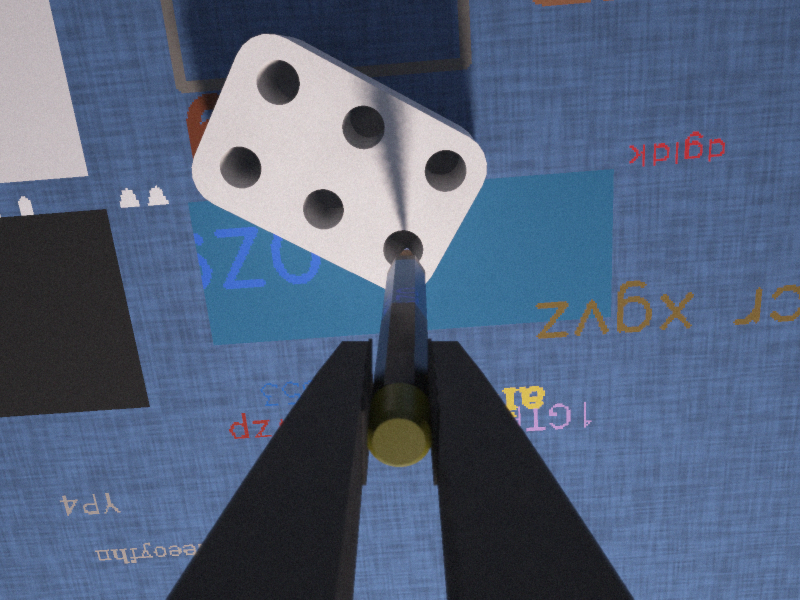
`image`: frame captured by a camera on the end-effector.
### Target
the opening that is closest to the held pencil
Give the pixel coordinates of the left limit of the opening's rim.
(383, 249)
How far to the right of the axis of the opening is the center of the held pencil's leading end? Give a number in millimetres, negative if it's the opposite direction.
1
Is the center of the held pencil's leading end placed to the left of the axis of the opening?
No
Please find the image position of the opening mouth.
(403, 249)
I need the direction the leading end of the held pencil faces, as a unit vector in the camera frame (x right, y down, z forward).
[0.02, -0.34, 0.94]
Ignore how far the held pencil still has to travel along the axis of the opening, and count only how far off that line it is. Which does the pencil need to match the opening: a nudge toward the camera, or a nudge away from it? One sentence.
It needs a nudge away from the camera.
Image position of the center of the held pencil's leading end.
(407, 249)
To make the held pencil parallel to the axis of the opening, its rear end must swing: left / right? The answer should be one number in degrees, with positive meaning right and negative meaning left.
1
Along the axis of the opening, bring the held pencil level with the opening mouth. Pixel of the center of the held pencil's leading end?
(407, 247)
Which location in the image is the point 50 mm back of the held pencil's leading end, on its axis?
(404, 311)
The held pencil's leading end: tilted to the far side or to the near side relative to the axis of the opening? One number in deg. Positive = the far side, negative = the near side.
0
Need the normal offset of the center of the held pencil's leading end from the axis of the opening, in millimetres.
1 mm
